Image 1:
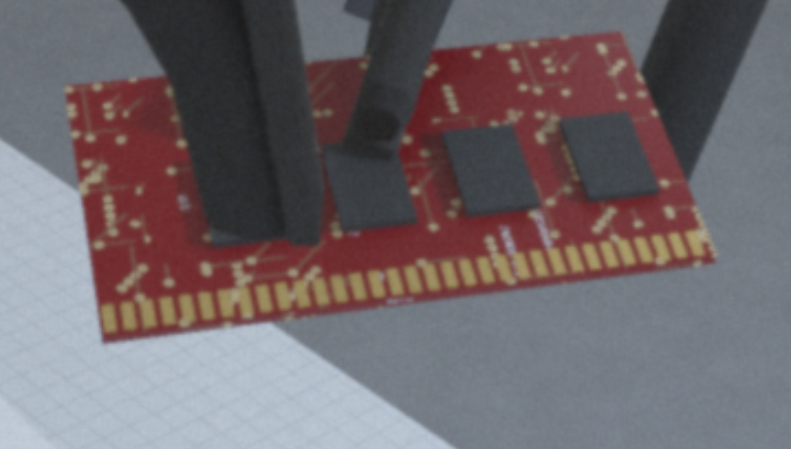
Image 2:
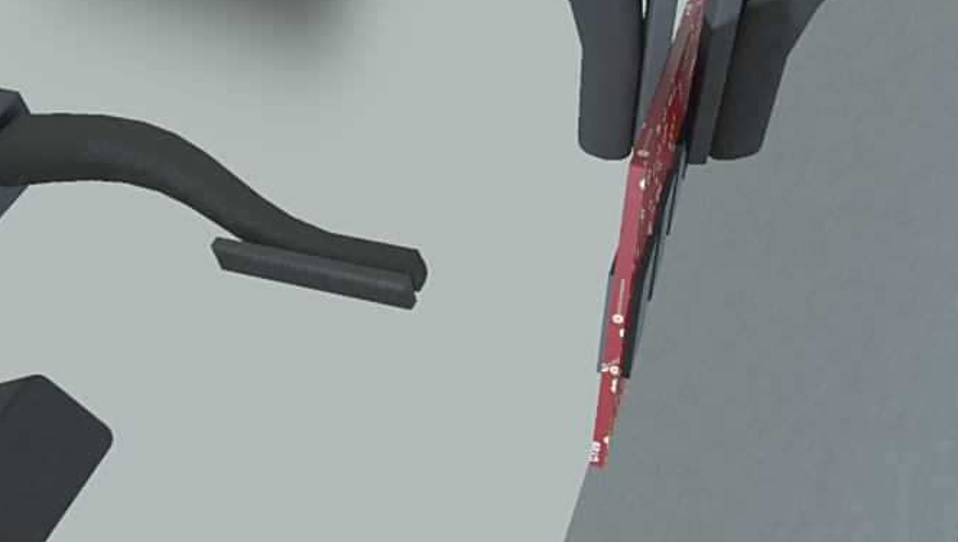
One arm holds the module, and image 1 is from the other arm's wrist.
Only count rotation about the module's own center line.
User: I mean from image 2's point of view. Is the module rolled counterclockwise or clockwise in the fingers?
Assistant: Clockwise

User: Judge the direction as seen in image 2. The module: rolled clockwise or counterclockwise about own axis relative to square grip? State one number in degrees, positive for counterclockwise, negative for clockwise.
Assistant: -14
